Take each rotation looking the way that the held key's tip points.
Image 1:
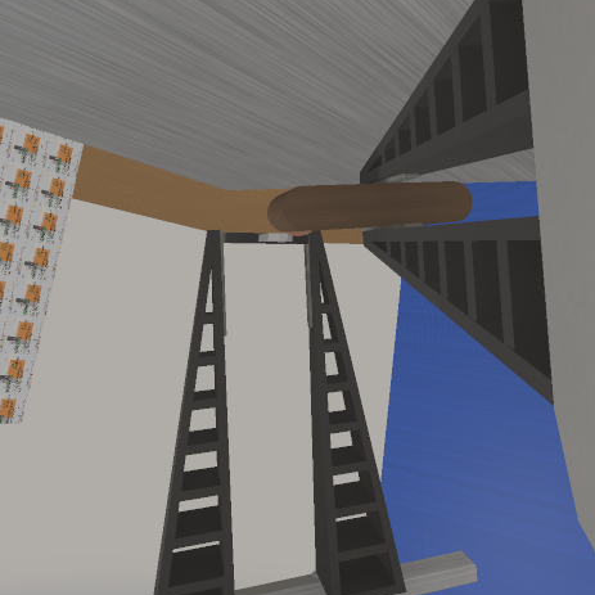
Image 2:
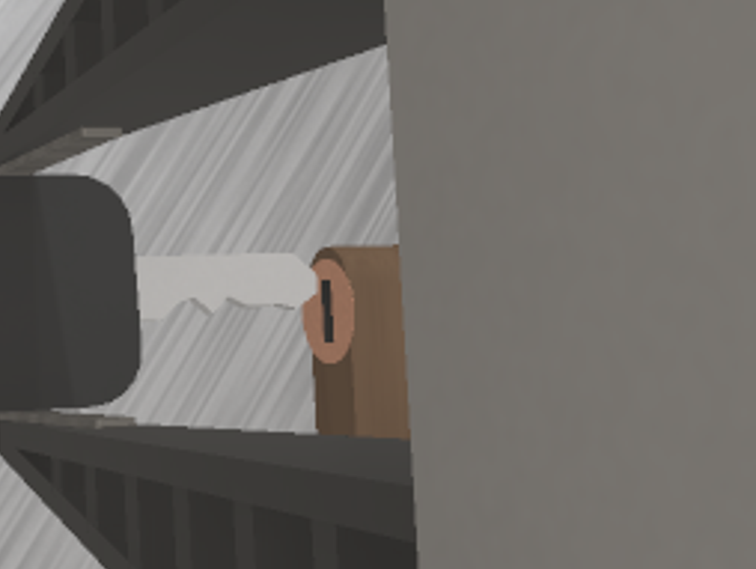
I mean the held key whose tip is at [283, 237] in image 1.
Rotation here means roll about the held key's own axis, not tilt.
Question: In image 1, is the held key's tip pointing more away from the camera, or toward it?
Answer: toward
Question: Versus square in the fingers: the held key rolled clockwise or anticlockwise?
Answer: anticlockwise
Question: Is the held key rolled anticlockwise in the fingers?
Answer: yes
